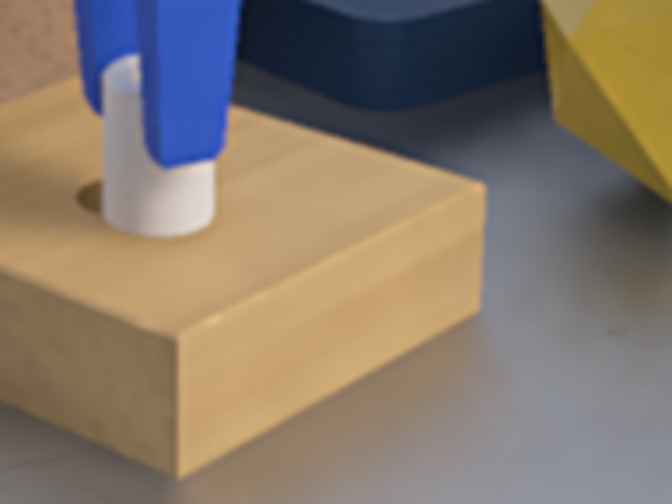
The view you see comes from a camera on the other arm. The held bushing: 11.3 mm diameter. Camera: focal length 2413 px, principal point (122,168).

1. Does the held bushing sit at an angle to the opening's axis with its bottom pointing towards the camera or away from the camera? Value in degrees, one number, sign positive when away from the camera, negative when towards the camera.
+2.1
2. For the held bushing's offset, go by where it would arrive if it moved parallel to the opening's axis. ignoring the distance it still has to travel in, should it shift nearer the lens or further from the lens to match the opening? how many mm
further from the lens, 5.9 mm
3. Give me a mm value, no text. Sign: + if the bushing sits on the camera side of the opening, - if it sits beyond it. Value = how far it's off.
5.9
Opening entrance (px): (130,196)
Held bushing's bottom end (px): (157,212)
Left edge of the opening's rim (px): (75,197)
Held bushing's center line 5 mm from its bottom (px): (158,167)
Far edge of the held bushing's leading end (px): (157,188)
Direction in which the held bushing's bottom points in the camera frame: [-0.01, 0.91, 0.41]
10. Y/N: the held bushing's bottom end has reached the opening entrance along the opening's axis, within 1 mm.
Yes
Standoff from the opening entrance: 0.8 mm
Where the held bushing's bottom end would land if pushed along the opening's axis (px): (157,218)
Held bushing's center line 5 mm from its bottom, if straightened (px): (157,167)
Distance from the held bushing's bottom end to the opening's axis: 6.5 mm
